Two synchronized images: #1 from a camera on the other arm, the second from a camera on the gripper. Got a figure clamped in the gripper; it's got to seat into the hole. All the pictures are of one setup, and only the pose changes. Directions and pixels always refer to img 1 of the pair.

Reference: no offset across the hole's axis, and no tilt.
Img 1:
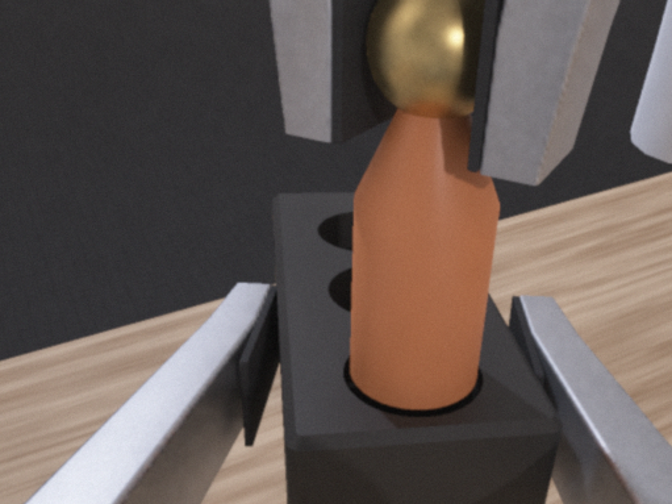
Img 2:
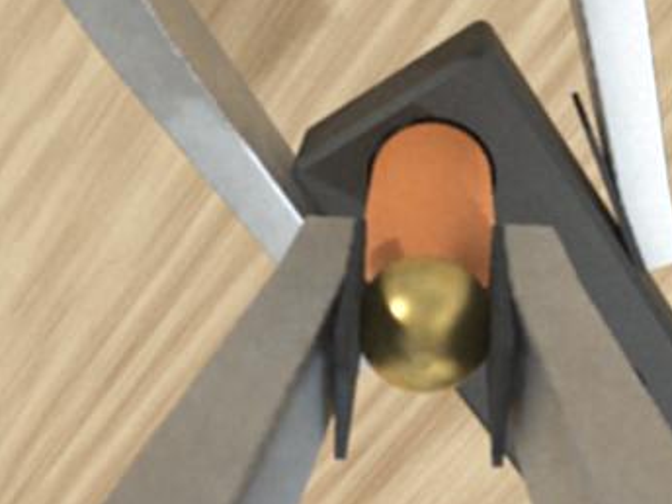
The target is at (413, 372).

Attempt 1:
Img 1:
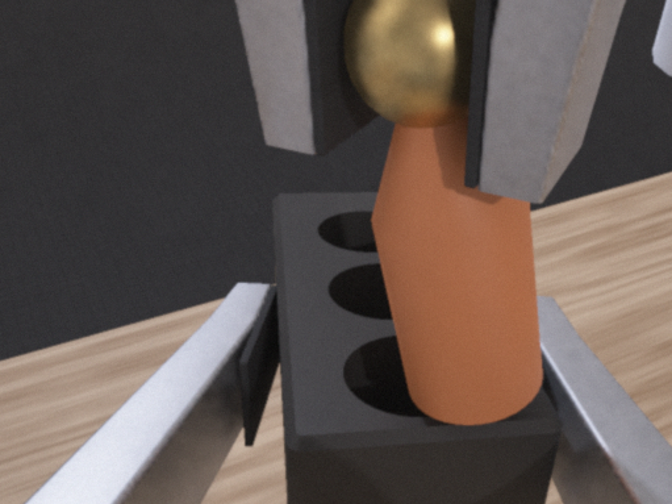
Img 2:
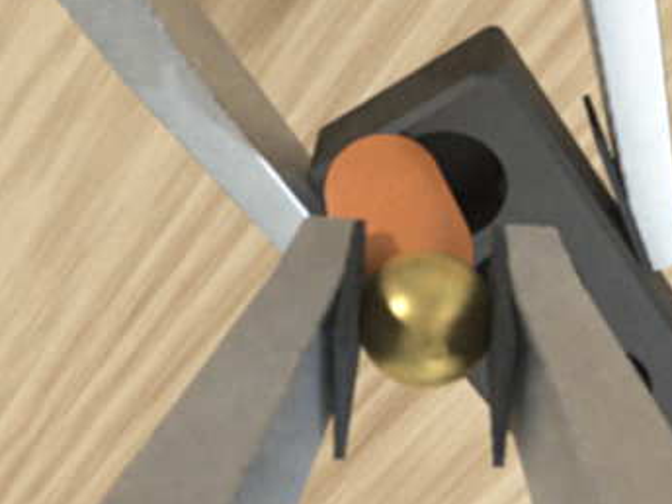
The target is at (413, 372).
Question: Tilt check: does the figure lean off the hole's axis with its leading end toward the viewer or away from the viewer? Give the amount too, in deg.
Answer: Away, 6°
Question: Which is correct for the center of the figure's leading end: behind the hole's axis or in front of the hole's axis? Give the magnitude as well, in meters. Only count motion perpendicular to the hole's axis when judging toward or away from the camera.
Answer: In front, 0.0047 m
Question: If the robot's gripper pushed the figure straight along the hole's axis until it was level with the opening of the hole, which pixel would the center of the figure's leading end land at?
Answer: (472, 396)
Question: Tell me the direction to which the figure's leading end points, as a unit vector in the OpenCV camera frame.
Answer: [0.17, 0.80, 0.58]

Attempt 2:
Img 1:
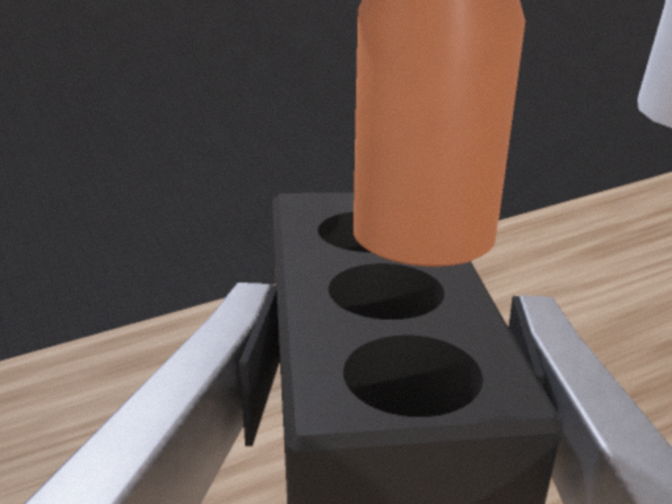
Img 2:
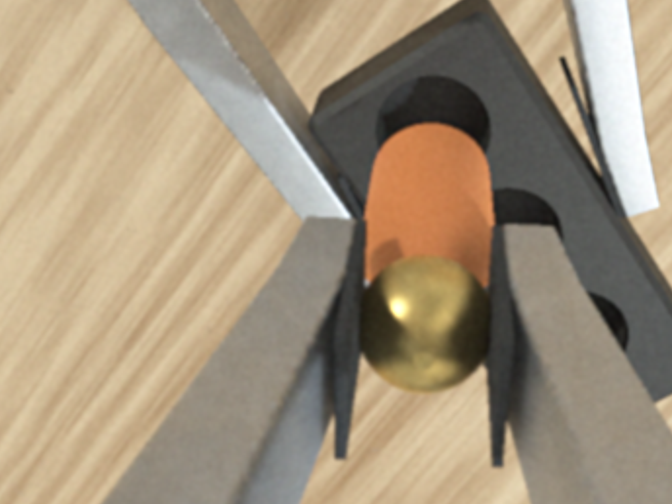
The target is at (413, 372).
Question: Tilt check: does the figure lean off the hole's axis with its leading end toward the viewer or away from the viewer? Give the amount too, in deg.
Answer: 0°
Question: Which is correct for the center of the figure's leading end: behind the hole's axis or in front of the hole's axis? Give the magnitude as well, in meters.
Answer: In front, 0.0001 m
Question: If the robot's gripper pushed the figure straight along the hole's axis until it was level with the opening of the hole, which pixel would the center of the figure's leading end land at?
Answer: (413, 373)
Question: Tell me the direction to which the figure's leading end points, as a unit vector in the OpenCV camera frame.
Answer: [-0.05, 0.86, 0.51]

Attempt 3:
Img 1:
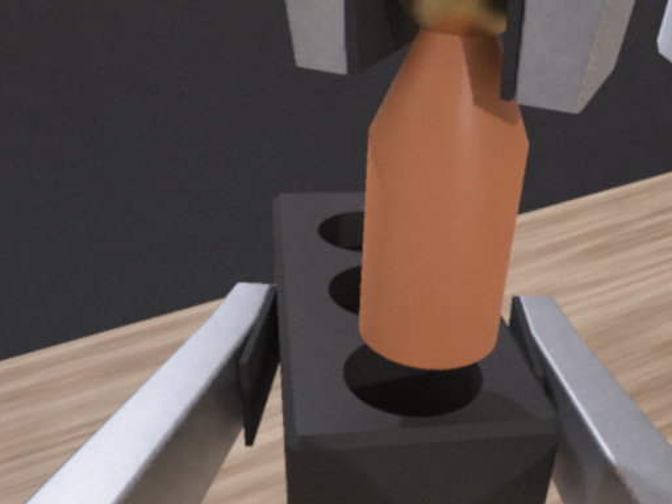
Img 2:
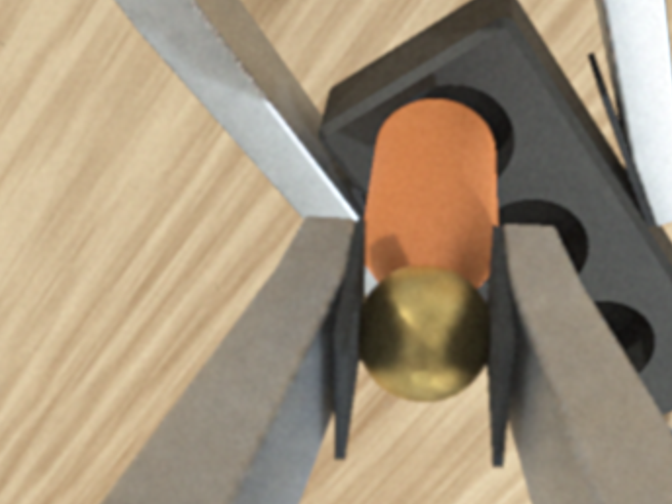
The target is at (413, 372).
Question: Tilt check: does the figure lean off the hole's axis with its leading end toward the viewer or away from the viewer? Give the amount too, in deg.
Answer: Toward, 1°
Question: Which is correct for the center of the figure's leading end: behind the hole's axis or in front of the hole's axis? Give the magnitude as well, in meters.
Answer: In front, 0.0044 m
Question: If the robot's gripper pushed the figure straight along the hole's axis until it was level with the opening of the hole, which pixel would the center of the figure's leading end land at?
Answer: (422, 389)
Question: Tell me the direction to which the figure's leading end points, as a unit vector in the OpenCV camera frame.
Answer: [-0.07, 0.86, 0.50]
